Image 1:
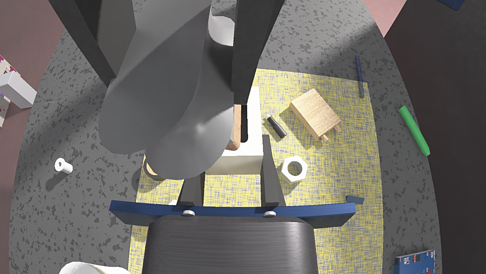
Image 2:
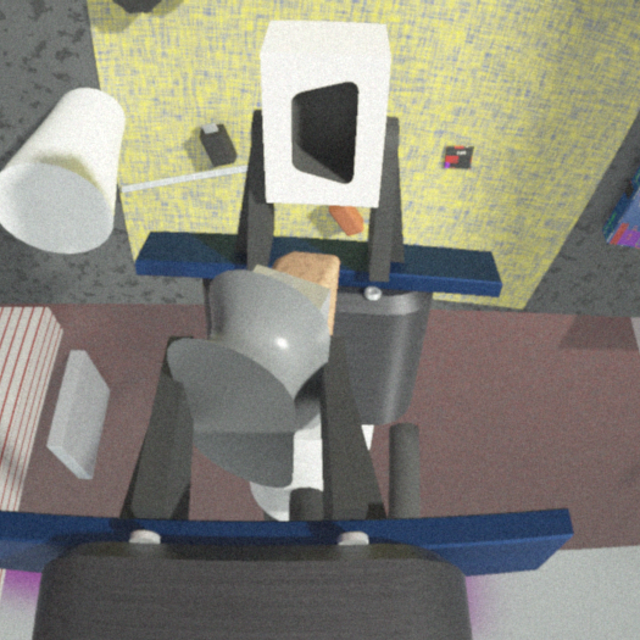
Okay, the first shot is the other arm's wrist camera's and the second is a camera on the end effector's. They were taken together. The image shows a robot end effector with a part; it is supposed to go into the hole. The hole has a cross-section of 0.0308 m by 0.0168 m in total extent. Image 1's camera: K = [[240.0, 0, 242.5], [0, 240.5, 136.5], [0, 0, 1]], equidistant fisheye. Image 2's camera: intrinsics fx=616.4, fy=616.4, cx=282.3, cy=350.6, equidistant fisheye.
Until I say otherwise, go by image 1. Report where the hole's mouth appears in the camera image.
(231, 117)
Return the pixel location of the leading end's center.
(224, 119)
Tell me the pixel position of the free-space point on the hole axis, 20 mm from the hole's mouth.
(230, 92)
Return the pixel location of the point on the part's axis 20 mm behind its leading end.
(199, 88)
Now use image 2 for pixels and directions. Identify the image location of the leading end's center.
(312, 284)
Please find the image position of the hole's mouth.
(323, 134)
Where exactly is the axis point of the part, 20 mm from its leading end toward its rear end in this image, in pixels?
(278, 346)
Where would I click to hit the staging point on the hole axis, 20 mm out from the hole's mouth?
(320, 176)
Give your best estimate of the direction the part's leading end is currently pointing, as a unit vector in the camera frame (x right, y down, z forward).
[0.40, -0.76, 0.51]
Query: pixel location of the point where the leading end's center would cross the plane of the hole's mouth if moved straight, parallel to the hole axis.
(317, 207)
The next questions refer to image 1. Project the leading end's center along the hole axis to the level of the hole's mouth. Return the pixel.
(228, 158)
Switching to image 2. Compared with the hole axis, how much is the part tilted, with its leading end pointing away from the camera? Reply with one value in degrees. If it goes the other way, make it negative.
-6.4
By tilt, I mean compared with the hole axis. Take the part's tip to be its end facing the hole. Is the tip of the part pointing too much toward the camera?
Yes
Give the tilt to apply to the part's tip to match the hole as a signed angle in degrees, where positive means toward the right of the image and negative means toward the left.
-18.7°
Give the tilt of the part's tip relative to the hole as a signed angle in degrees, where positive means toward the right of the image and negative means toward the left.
+18.7°
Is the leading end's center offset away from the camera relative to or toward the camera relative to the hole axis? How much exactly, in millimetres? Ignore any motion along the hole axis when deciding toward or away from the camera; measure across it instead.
Away, 23.6 mm
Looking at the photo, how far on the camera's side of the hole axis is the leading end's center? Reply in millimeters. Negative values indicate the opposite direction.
-23.6
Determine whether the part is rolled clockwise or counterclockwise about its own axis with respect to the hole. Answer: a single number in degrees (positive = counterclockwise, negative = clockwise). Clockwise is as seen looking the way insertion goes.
-2.5
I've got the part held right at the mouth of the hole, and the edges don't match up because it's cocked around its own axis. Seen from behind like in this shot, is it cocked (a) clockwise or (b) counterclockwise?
a
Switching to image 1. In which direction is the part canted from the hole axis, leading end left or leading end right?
Right
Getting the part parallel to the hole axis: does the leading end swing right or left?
Left
